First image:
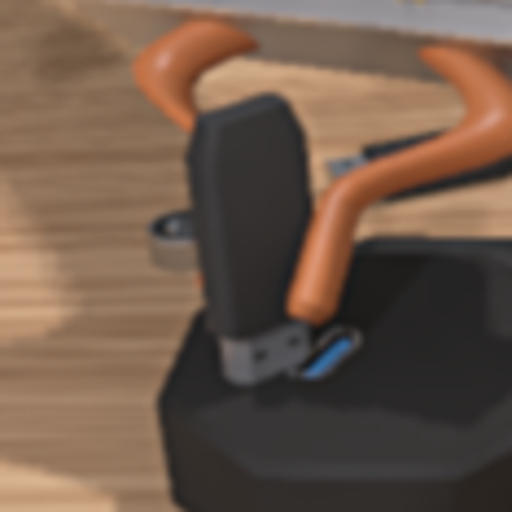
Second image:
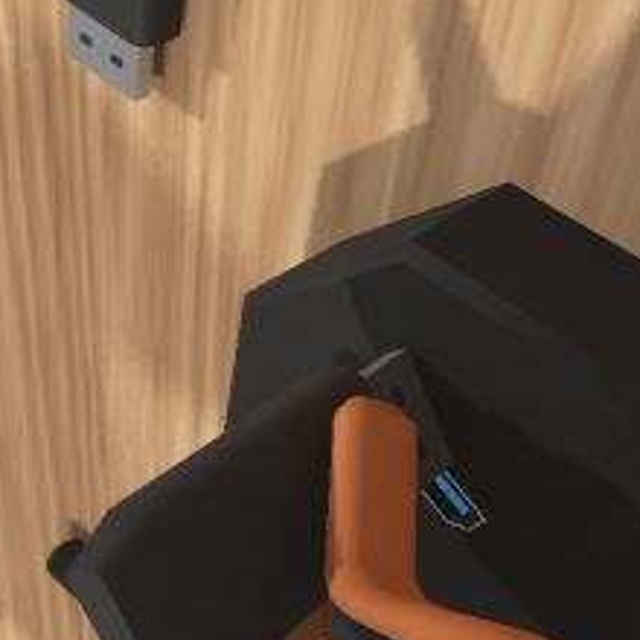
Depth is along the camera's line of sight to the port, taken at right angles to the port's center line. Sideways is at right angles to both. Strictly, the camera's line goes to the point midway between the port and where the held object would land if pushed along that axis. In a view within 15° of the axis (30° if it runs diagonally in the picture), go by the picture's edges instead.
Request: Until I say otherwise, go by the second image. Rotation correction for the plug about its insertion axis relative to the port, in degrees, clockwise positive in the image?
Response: -24
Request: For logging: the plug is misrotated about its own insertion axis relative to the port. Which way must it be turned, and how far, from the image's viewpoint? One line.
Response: counterclockwise 24 degrees
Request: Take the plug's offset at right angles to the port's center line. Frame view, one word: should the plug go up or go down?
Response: down
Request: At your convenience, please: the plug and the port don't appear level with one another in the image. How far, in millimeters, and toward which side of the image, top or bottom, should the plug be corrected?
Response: Toward the bottom, 7.2 mm
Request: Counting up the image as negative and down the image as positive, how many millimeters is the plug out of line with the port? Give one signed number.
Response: -7.2 mm
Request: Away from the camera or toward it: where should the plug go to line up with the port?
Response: Away from it
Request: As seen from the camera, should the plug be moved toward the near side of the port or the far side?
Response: far
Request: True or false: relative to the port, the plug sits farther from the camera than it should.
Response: False
